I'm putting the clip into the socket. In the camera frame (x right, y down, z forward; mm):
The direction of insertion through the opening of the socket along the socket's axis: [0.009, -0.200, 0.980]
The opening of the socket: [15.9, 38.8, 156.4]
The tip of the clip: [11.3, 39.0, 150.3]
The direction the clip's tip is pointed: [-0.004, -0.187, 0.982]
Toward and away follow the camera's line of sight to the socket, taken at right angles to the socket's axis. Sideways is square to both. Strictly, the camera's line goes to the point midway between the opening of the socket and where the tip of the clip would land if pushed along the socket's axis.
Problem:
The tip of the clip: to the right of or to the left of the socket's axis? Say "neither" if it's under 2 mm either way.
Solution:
left

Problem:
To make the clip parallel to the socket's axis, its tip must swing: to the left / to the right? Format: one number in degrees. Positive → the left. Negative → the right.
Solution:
-1

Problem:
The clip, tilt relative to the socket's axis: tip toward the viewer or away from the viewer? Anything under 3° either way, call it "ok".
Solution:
ok

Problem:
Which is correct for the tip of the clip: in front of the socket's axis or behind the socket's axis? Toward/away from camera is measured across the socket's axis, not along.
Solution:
in front
